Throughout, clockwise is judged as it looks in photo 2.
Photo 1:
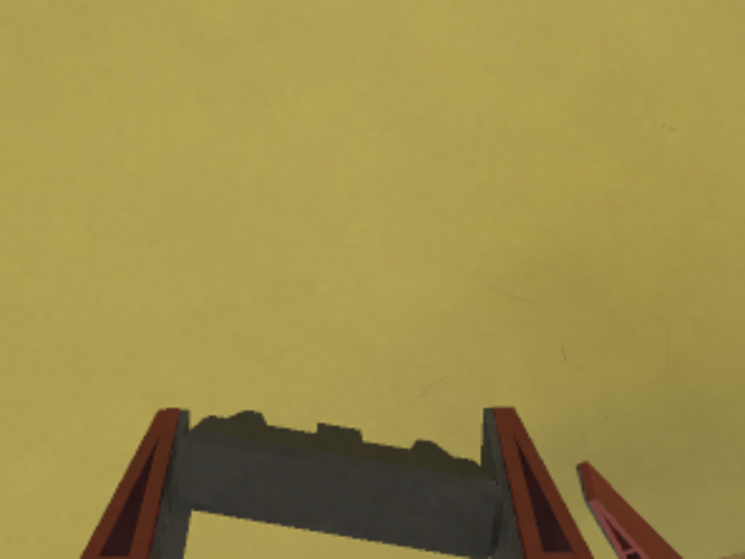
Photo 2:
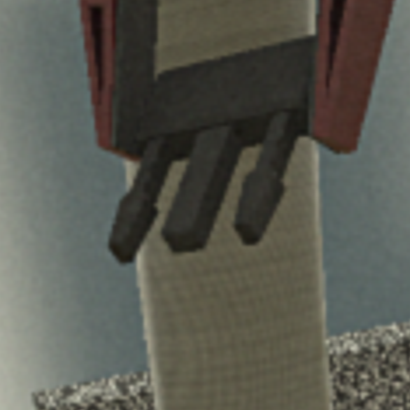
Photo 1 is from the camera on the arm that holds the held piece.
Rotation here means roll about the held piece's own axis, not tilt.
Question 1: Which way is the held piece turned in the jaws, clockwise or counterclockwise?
counterclockwise
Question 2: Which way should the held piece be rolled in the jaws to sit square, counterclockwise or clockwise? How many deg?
clockwise, 9°
